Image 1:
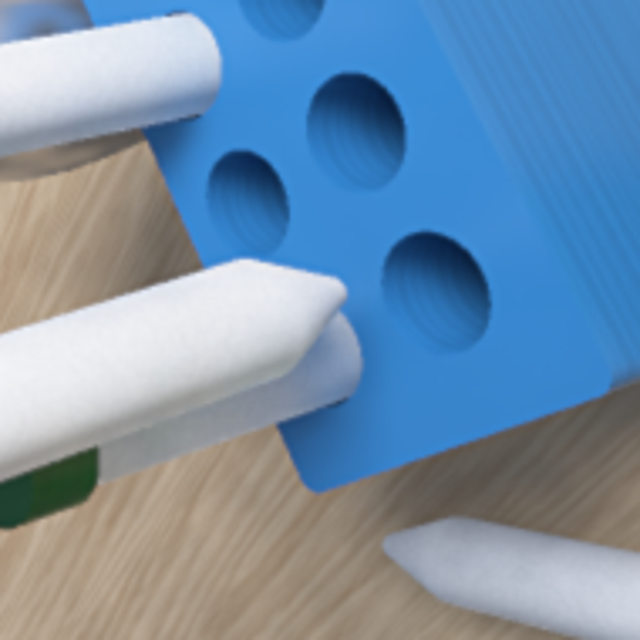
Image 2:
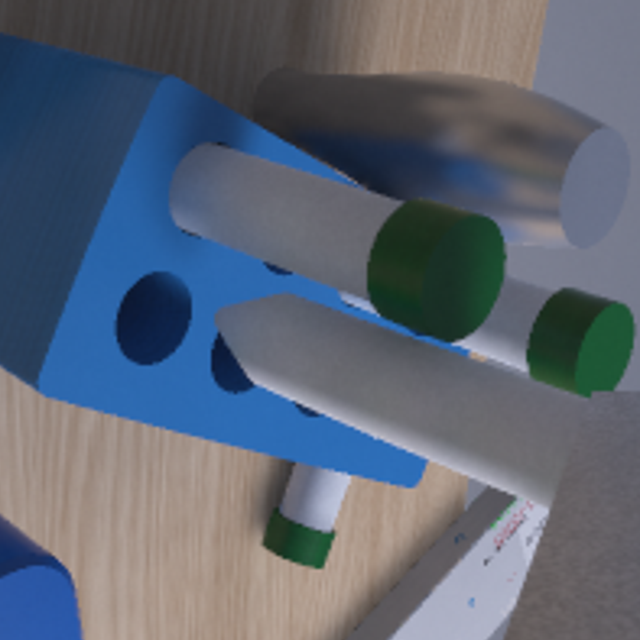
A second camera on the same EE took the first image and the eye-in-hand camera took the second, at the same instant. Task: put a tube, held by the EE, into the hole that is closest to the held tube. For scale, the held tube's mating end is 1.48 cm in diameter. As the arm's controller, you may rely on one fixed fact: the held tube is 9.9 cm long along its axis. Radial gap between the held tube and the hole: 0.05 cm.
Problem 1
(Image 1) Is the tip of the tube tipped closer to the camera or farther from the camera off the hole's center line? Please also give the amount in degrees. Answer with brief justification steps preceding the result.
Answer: Tip at (334, 292)
30 mm back along its center line: (148, 356)
If it were straight, that would be at (148, 348)
The difference has a component of 3.2 px farther from the camera
At about 5.53 px/mm, that's 3.2 / 5.53 = 0.6 mm
Its rear end leans asin(0.6 / 30) = 1° that way, so its tip points closer to the camera
So: Closer, 1°

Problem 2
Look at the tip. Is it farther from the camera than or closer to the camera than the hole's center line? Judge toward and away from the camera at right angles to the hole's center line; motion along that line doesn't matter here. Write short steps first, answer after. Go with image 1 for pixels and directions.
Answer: Image 1: tip at (334, 292), hole at (434, 293)
Image 2: tip at (222, 317), hole at (154, 318)
Let g be the gap along the axis, d the offset away from image 1's camera, and s the offset downward in image 1
s ≈ -3.8 mm
In image 1 it looks 10.5 mm out along the axis: 0.66 g + 0.75 d + 0.01 s = 10.5
In image 2 it looks -4.8 mm across the axis (down is positive): -1.0 d - 0.05 s = -4.8
Solving: g = 10.3 mm, d = 5.0 mm
So: Farther
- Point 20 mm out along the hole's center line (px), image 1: (318, 330)
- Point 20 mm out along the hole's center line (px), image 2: (232, 356)
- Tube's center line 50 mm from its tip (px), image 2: (463, 414)
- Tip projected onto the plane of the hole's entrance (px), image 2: (183, 299)
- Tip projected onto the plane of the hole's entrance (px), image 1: (392, 274)

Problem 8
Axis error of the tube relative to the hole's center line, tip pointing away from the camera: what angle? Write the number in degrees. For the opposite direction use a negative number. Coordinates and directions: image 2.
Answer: 1

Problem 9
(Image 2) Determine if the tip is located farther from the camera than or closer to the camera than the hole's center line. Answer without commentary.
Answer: Farther

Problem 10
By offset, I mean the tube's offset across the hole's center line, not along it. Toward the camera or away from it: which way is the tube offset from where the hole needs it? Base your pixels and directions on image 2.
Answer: Away
